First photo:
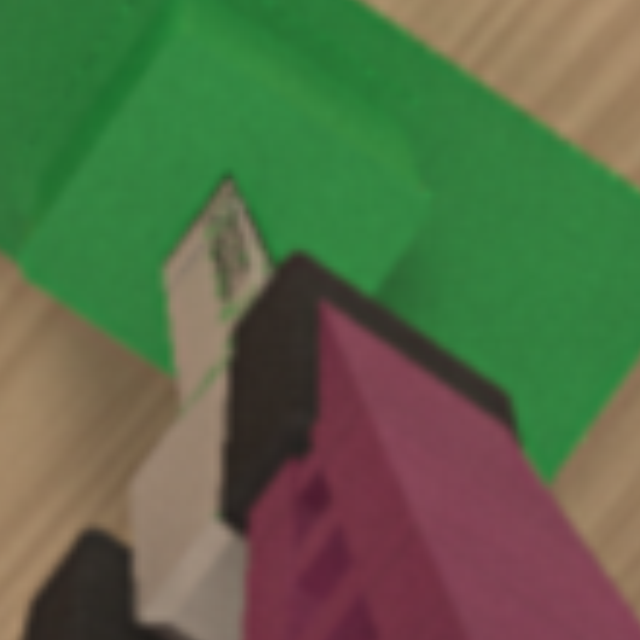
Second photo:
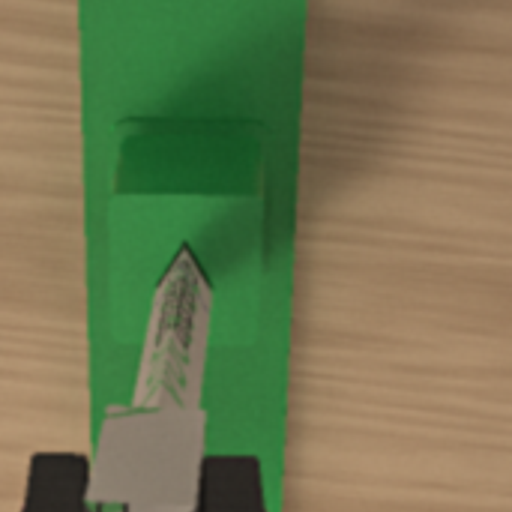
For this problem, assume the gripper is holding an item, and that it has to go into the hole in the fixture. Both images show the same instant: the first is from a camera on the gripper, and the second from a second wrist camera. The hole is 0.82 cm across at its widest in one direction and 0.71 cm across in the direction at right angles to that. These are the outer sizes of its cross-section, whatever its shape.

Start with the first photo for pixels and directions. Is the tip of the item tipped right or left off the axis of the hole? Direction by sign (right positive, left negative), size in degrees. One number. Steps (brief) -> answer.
Tip at (222,240)
20 mm back along its center line: (238,312)
If it were straight, that would be at (224,315)
The difference has a component of 13.6 px right
At about 16.12 px/mm, that's 13.6 / 16.12 = 0.8 mm
Its back end leans asin(0.8 / 20) = 2° that way, so its tip points left
=> -2
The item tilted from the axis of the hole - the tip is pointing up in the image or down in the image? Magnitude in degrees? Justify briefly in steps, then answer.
Tip at (222,240)
20 mm back along its center line: (238,312)
If it were straight, that would be at (224,315)
The difference has a component of 2.4 px up in the image
At about 15.7 px/mm, that's 2.4 / 15.7 = 0.2 mm
Its back end leans asin(0.2 / 20) = 1° that way, so its tip points down in the image
=> 1 deg down
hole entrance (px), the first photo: (223,236)
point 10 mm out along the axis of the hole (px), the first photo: (224,271)
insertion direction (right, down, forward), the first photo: [-0.03, -0.13, 0.99]
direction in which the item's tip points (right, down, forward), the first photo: [-0.07, -0.13, 0.99]
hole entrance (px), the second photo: (184,272)
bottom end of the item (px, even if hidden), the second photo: (184,277)
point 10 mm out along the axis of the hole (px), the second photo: (182,302)
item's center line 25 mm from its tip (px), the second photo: (171,353)
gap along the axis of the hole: 1.4 mm
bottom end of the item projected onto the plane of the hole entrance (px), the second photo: (184,272)
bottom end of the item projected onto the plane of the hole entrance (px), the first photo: (222,235)
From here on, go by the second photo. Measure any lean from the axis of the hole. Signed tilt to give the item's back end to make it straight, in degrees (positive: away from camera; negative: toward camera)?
+2°
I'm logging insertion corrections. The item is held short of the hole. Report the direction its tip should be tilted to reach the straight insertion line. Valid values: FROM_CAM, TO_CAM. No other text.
TO_CAM
